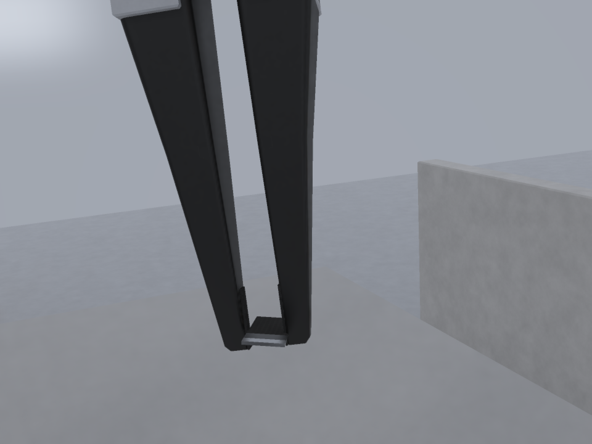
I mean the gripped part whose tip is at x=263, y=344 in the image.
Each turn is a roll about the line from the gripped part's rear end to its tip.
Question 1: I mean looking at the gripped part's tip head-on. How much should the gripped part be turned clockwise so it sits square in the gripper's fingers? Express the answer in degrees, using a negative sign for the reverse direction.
-10
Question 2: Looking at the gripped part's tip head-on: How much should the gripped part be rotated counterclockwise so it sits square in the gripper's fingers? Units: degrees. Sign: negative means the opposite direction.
10
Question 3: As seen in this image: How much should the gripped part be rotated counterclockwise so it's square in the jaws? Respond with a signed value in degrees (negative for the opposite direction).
10
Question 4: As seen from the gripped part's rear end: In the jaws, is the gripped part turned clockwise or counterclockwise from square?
Counterclockwise
